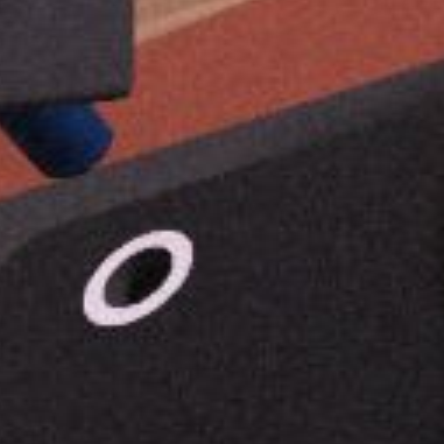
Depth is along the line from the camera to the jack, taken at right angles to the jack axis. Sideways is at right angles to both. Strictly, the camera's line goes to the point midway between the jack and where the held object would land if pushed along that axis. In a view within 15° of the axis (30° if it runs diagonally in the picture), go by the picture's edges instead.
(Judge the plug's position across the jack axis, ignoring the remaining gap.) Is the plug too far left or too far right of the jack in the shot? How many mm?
Right, 2.8 mm
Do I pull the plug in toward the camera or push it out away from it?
Pull it in toward the camera, 0.7 mm.
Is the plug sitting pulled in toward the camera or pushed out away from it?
Pushed out away from the camera, 0.7 mm.
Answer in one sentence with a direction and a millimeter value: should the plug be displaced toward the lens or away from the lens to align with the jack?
It should be displaced 0.7 mm toward the lens.
